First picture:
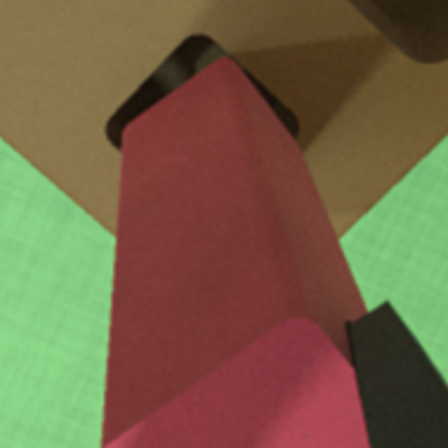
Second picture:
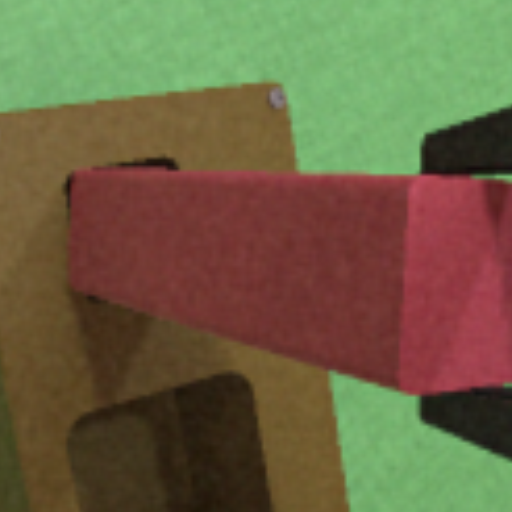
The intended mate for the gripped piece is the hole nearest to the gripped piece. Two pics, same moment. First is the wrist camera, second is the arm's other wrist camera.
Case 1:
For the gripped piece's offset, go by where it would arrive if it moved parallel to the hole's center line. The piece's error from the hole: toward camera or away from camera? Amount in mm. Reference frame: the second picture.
Toward camera, 3.8 mm.
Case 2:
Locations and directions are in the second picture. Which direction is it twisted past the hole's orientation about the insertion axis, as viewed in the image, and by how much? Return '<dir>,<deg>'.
clockwise,11
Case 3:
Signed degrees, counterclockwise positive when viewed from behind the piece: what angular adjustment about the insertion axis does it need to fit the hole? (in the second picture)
+11
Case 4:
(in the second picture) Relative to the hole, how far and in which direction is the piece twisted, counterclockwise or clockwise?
It's twisted 11° clockwise.
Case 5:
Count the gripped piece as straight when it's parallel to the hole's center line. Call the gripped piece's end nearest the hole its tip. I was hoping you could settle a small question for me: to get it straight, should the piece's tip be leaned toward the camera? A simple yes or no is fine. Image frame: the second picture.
Yes
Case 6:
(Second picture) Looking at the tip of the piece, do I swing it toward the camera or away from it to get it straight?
Toward
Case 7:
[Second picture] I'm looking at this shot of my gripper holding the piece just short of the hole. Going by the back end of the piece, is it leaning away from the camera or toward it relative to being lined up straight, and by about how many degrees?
Toward the camera, 4°
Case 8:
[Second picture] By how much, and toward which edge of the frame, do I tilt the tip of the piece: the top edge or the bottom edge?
5° toward the bottom edge
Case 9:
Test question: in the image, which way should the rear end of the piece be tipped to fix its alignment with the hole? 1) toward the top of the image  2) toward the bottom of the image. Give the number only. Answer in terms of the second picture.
1
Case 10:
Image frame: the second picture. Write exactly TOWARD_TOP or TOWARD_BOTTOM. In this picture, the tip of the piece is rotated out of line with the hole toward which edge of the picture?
TOWARD_TOP
